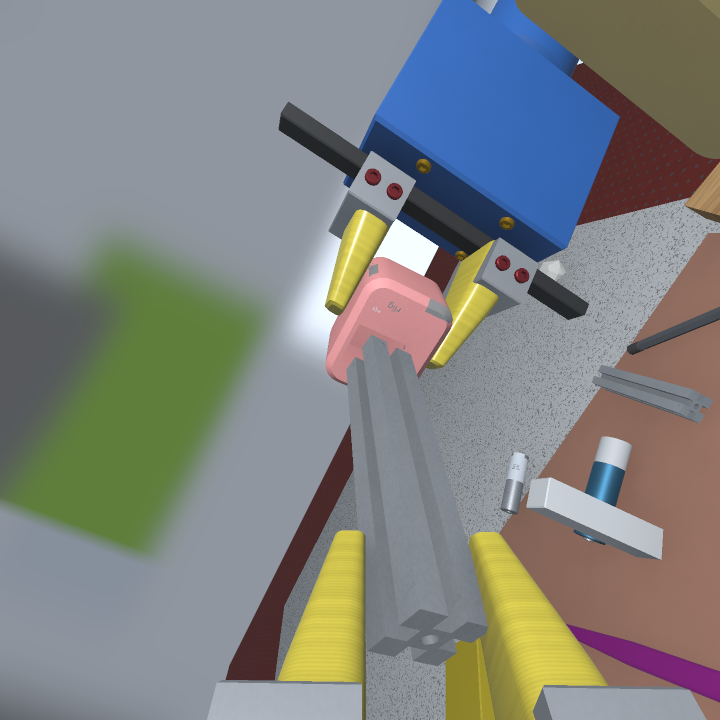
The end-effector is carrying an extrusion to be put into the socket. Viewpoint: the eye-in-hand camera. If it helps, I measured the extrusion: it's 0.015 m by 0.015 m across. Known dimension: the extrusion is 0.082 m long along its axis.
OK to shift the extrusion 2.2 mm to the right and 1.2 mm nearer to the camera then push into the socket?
No. That move goes the wrong way. Tilt the extrusion's tail end 4° to the left and 6° nearer to the camera, pivoting on its tip. Turn it 6° anticlockwise, as seen from its tail end. Shift the extrusion 2.2 mm to the left and 1.2 mm nearer to the camera. Then slide it straight in.
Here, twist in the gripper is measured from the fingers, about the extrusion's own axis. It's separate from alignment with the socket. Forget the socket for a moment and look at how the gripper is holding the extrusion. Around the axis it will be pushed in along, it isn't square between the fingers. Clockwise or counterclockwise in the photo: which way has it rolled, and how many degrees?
clockwise, 32 degrees
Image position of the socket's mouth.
[371, 355]
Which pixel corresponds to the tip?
[378, 362]
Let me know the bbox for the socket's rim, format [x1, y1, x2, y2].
[337, 324, 406, 385]
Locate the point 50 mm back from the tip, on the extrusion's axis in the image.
[401, 486]
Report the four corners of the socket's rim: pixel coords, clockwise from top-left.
[359, 324], [406, 345], [382, 385], [337, 365]
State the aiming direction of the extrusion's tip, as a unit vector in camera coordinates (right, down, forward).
[-0.07, -0.56, 0.83]
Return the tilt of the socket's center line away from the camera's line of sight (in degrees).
28°
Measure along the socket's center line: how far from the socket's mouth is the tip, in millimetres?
2.3 mm
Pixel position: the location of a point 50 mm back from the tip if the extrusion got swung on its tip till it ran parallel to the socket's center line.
[385, 471]
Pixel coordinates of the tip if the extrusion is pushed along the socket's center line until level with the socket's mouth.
[378, 358]
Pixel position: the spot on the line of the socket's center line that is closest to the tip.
[371, 359]
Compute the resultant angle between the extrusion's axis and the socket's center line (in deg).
7°
